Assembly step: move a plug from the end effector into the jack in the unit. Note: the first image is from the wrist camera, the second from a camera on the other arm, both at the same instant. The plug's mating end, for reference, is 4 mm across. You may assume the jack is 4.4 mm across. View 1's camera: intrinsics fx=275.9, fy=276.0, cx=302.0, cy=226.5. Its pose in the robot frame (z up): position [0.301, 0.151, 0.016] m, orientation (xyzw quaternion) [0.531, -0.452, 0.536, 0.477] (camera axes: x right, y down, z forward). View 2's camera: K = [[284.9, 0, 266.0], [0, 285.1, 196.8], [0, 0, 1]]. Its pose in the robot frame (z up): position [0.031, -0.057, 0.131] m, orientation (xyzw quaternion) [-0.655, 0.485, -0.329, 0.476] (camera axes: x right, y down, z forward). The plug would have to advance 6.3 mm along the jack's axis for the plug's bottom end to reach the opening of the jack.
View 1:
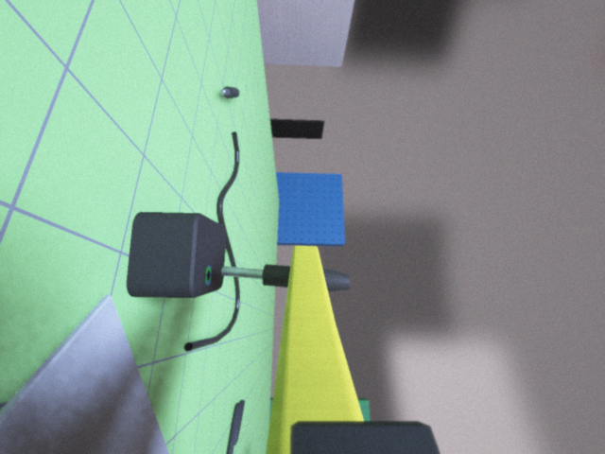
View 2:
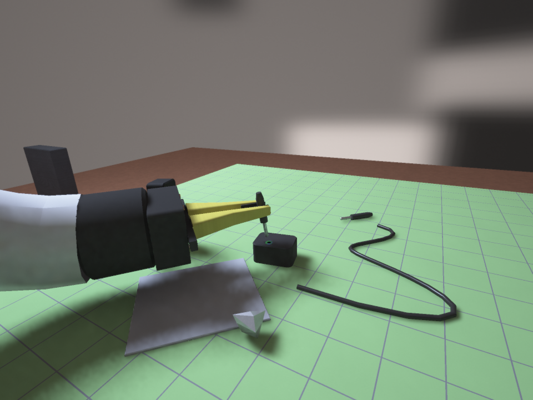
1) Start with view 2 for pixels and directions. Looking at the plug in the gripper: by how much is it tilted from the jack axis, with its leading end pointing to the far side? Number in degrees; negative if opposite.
1
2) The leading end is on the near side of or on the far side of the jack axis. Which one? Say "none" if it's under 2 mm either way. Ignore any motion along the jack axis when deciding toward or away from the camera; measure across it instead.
far side
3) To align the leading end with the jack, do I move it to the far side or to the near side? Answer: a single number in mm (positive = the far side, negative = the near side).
-2.9
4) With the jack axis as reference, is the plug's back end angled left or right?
left
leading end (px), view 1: (222, 270)
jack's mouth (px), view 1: (208, 275)
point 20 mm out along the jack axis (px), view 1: (256, 276)
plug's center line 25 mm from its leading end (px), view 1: (281, 276)
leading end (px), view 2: (266, 236)
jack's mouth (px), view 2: (269, 242)
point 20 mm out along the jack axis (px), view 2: (268, 226)
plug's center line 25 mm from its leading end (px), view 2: (262, 215)
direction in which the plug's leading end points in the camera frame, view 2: [0.17, 0.92, 0.35]
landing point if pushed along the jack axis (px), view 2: (267, 241)
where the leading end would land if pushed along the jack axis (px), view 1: (206, 270)
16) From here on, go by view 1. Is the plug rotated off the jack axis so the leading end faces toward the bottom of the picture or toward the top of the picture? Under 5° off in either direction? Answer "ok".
ok
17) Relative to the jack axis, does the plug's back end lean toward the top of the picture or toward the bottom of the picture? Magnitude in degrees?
4° down
